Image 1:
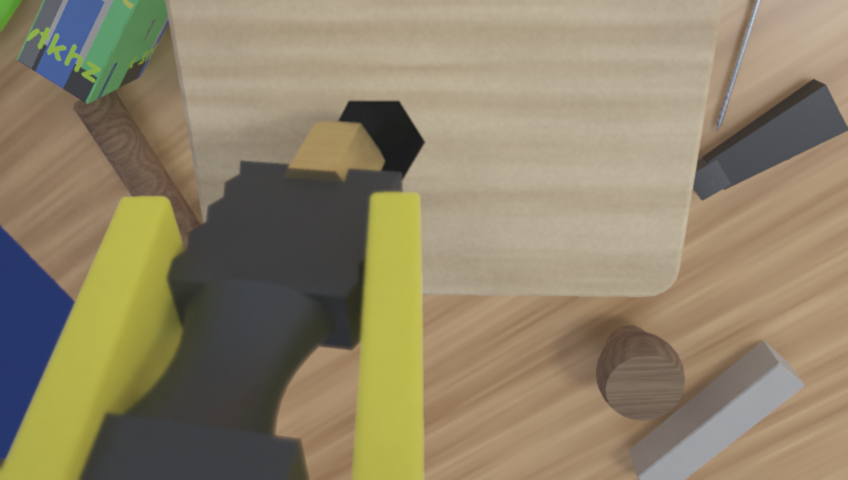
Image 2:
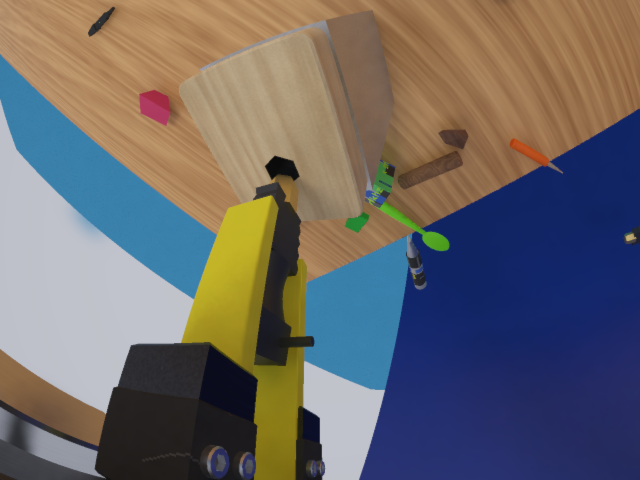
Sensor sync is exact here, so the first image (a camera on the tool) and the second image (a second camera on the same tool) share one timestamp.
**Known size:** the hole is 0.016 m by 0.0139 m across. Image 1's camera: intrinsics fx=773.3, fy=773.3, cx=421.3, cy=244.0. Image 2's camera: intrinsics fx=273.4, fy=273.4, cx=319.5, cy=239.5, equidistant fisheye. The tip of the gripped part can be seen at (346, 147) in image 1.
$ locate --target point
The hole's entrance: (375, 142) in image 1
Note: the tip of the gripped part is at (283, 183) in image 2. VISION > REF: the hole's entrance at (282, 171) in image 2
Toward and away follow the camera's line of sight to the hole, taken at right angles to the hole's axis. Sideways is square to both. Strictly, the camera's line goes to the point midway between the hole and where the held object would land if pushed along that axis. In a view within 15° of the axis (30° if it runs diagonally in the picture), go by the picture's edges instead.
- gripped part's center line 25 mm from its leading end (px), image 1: (296, 243)
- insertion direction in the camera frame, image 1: [0.05, -0.48, 0.88]
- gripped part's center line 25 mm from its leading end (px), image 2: (276, 229)
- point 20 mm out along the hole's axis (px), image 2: (265, 201)
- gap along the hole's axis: 2.9 mm
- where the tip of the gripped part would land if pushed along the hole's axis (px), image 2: (285, 179)
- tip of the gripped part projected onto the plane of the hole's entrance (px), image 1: (349, 141)

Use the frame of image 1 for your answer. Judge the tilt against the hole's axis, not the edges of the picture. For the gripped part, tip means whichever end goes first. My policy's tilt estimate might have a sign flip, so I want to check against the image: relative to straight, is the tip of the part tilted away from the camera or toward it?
The tip is tilted toward the camera.

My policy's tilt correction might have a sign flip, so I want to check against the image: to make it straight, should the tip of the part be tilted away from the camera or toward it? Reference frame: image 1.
The tip should be tilted away from the camera.

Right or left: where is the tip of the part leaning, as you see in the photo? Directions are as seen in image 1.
right

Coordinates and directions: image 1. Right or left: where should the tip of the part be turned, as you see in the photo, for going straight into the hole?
left

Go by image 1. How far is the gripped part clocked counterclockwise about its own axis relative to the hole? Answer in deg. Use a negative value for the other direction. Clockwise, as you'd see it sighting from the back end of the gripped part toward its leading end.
0.0

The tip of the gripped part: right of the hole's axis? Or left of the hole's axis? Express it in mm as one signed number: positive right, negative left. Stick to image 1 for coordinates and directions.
-4.1

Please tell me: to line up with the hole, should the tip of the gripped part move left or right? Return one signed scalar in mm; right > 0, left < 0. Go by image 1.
+4.1
